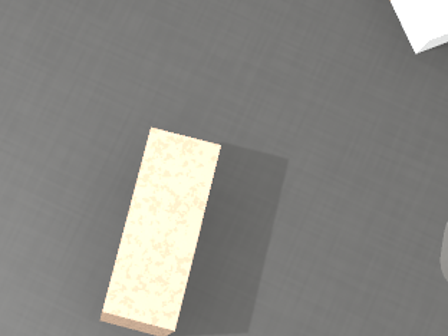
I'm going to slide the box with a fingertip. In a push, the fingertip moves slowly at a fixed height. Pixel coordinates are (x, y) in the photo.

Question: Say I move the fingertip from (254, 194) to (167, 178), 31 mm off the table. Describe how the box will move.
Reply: It slides, and turns counterclockwise by about 35° (seen from above).
